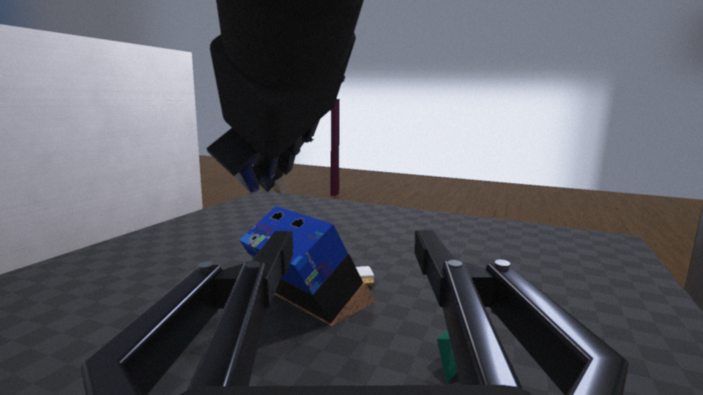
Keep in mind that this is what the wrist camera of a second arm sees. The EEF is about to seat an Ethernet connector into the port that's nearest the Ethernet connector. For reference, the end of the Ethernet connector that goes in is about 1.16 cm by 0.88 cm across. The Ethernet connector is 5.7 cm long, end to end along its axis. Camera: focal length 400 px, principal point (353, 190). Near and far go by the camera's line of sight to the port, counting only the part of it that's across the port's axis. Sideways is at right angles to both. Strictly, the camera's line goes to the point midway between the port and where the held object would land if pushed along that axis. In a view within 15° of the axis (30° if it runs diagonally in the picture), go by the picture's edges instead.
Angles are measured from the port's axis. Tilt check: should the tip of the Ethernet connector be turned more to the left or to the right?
right
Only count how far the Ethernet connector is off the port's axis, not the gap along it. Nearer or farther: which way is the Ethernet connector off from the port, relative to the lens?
Farther
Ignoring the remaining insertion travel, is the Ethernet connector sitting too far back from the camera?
Yes.
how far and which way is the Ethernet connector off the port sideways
1.6 mm right
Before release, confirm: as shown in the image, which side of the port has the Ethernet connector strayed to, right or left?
Right
